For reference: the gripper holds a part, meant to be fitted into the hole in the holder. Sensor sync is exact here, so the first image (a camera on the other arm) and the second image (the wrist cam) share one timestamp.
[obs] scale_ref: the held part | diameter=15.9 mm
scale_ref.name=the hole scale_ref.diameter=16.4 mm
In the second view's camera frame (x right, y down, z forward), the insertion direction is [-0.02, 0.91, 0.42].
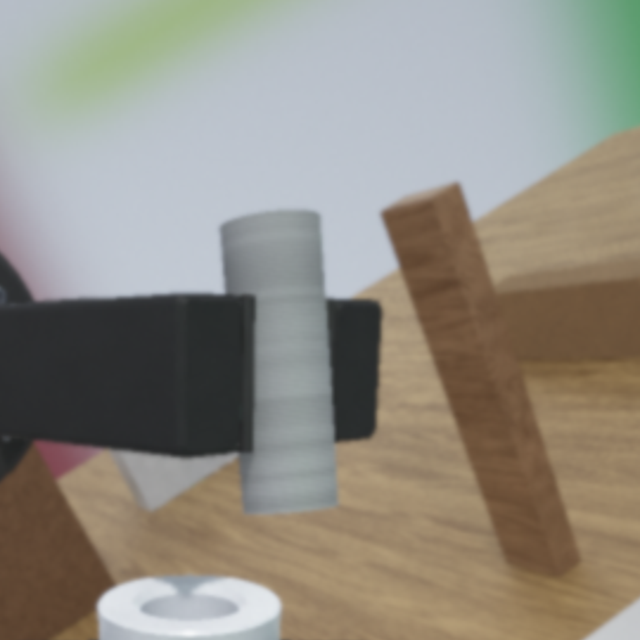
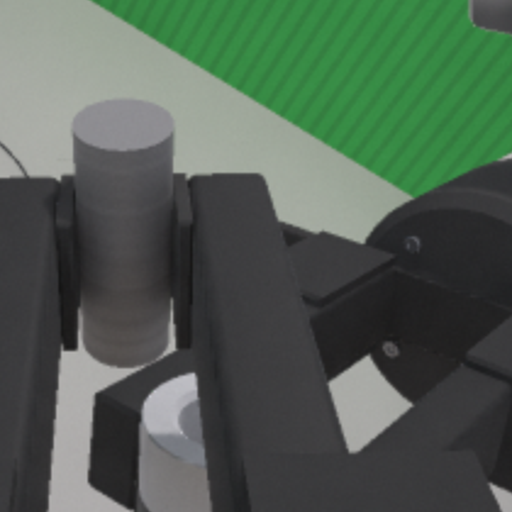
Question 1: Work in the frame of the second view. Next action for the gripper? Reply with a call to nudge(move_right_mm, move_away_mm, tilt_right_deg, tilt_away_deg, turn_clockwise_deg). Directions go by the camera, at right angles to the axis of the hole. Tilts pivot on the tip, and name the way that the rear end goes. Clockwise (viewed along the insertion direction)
nudge(18.4, -3.5, 1, 11, 0)
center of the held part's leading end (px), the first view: (290, 508)
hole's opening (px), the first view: (189, 601)
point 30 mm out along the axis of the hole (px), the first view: (189, 415)
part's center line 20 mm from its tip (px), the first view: (281, 385)
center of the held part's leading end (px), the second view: (125, 337)
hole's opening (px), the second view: (223, 416)
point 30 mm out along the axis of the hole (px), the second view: (234, 271)
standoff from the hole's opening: 14 mm
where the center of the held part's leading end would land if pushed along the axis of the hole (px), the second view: (124, 399)
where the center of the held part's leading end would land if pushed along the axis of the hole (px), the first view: (287, 586)
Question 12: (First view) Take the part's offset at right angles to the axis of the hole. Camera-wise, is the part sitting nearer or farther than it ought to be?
farther
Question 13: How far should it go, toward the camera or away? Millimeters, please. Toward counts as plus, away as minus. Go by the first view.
+9 mm
